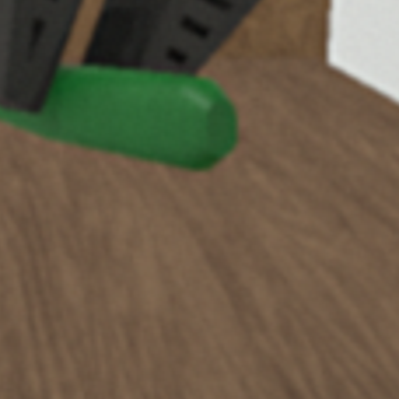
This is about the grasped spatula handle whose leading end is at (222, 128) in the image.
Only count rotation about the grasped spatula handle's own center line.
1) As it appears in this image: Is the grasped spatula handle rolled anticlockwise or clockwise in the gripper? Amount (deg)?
anticlockwise, 27°
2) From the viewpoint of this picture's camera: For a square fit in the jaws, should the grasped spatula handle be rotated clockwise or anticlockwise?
clockwise
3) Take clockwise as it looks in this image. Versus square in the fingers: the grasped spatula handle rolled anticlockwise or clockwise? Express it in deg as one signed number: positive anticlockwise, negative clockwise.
+27
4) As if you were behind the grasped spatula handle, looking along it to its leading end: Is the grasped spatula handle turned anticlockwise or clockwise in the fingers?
clockwise
